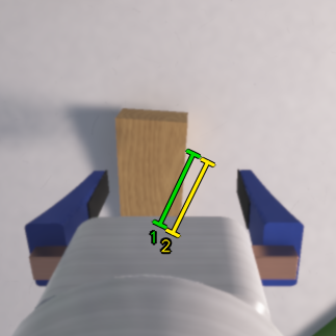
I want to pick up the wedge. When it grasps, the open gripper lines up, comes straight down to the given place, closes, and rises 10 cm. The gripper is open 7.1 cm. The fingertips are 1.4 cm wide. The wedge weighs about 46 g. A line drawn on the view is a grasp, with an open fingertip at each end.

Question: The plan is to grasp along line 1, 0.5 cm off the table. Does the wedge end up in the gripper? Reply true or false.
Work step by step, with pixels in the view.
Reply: Open fingertips: (159, 224) and (193, 153)
Way in: a finger hits the wedge at (185, 158).
Answer: false
